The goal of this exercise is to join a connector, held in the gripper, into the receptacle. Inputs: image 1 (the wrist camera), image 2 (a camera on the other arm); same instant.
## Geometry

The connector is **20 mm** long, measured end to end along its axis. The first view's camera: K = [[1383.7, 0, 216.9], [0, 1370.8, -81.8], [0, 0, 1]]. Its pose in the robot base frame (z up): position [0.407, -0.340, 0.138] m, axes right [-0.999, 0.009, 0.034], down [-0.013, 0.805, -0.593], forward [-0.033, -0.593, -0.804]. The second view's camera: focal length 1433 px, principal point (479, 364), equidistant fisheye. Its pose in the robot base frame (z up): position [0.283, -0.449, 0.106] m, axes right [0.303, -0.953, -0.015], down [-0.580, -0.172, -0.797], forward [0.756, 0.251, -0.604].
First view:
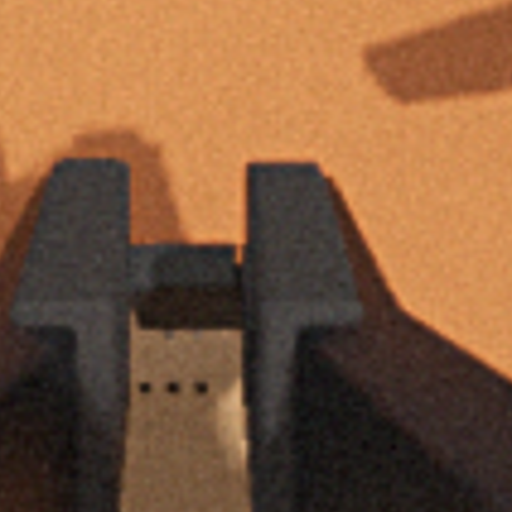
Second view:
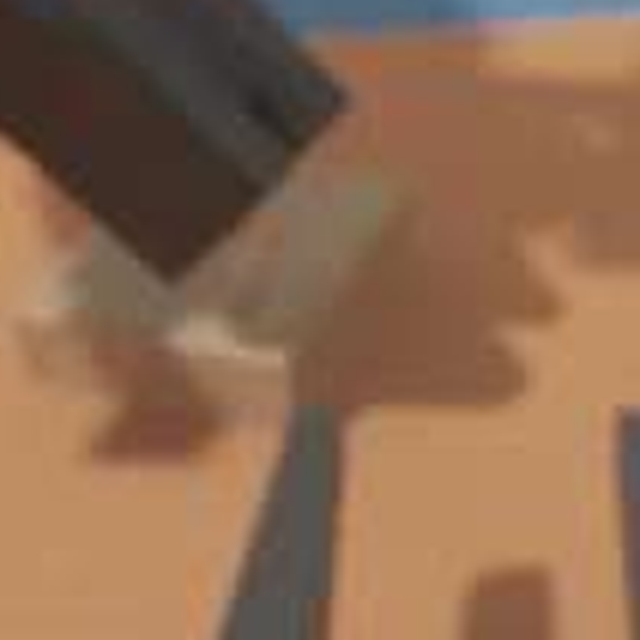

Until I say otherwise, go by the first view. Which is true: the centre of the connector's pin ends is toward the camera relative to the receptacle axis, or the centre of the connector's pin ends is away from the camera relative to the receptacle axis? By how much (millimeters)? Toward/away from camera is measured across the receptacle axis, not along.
2.6 mm away
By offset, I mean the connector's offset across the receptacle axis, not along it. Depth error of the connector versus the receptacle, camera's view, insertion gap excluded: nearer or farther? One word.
farther
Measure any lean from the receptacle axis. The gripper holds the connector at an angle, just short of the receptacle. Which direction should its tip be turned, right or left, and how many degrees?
Left, 5 degrees
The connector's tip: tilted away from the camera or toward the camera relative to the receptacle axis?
Away
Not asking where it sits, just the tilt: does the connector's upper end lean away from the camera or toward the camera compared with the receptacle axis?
Toward
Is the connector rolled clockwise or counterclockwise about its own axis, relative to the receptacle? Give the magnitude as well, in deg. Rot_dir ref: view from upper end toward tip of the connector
0°
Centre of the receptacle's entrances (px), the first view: (173, 388)
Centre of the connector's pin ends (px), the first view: (197, 334)
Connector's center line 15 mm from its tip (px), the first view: (185, 283)
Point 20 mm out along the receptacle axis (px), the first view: (175, 309)
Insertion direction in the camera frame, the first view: [-0.03, 0.59, 0.80]
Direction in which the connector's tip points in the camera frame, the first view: [0.05, 0.53, 0.85]
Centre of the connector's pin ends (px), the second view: (254, 264)
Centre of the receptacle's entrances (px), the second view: (248, 301)
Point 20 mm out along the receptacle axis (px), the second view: (229, 153)
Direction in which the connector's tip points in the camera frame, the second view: [0.06, 0.85, 0.52]
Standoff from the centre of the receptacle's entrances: 7.0 mm
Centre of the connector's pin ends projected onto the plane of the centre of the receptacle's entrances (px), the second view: (260, 314)
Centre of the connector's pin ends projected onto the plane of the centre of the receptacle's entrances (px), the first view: (195, 360)
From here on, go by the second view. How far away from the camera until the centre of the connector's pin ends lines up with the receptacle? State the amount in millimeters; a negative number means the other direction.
+3.0
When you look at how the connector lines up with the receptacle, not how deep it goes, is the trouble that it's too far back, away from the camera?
No
